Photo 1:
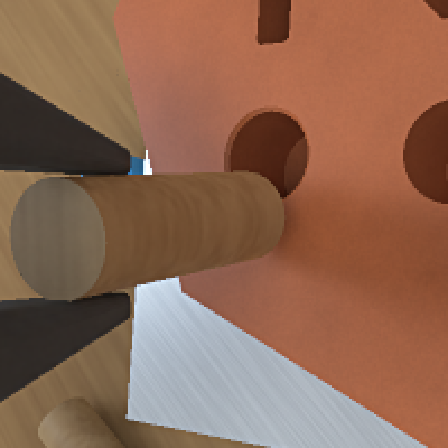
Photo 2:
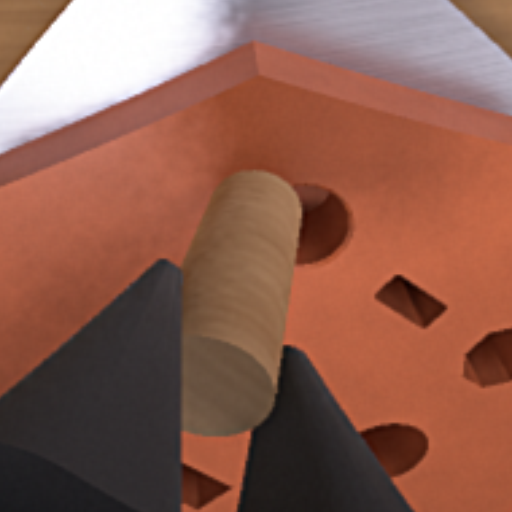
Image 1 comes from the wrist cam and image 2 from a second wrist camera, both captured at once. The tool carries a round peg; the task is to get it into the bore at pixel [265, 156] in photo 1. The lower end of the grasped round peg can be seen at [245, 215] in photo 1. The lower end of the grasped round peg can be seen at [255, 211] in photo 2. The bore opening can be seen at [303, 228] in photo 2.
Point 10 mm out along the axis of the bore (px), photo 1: [241, 150]
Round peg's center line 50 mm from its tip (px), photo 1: [102, 234]
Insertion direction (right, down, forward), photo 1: [0.52, 0.08, 0.85]
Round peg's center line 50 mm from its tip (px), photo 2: [216, 345]
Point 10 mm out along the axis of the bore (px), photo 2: [308, 250]
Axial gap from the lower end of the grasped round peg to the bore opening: 7.7 mm
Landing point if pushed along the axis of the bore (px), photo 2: [253, 195]
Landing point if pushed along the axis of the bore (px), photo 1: [263, 218]
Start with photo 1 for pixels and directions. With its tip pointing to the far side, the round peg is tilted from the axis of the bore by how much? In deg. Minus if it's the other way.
6
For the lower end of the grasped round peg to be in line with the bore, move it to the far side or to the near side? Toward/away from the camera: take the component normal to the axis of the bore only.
Far side
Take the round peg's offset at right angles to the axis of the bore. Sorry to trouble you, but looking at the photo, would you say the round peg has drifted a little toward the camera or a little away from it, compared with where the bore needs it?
toward
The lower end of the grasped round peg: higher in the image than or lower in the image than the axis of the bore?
Lower
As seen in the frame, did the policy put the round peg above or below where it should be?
Below
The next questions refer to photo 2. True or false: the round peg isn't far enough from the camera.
True
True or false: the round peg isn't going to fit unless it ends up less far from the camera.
False
